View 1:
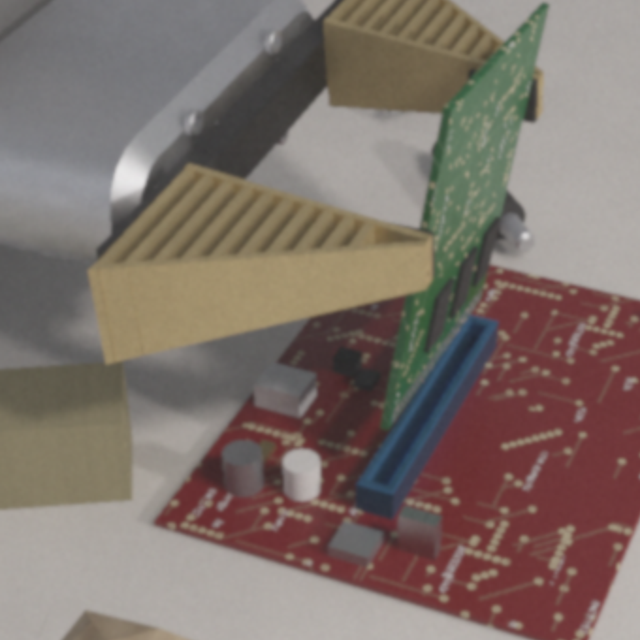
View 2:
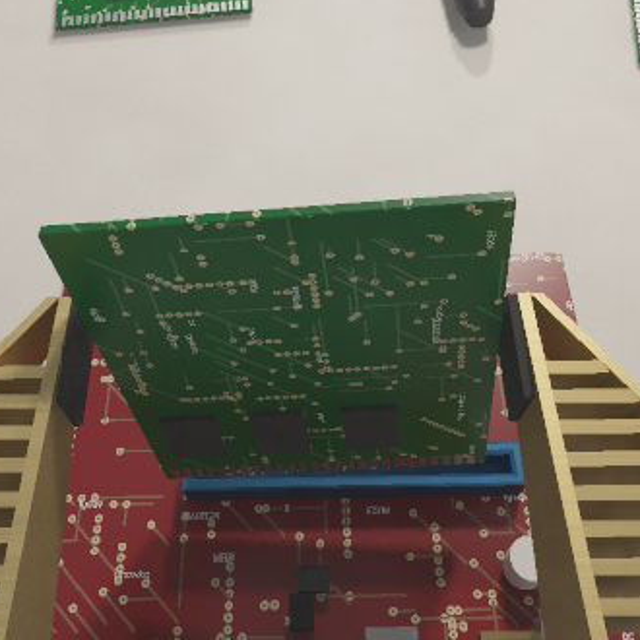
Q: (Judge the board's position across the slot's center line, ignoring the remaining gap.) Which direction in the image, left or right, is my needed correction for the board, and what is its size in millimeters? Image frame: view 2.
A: Right, 5 mm

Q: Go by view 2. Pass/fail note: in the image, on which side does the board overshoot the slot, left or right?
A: Left

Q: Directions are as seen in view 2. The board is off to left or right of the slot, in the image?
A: Left

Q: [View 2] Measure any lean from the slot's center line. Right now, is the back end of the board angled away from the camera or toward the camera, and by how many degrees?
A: Away from the camera, 7 degrees

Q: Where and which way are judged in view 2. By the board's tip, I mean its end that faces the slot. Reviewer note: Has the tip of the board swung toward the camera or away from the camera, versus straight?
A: The tip has swung 7° toward the camera.

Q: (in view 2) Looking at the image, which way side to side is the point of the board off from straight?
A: Right

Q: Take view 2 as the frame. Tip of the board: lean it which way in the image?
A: Left

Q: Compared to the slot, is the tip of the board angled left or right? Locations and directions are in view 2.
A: Right.

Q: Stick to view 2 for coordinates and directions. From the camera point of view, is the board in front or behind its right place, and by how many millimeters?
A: In front, 2 mm

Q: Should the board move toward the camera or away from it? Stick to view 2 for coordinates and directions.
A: away
